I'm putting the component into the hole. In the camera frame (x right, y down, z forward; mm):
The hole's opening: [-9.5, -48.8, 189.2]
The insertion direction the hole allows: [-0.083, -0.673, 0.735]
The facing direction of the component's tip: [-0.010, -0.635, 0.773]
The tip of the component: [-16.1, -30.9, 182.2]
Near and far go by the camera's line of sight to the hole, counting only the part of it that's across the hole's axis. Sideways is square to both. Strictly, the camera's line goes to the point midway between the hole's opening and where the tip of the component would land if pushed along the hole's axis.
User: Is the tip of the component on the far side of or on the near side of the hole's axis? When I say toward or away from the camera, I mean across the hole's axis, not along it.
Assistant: far side

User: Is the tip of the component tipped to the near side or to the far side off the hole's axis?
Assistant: far side

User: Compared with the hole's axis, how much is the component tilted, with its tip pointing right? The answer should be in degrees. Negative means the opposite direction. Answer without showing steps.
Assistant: 4.2

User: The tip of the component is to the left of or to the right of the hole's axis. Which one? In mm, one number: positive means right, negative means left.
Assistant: -8
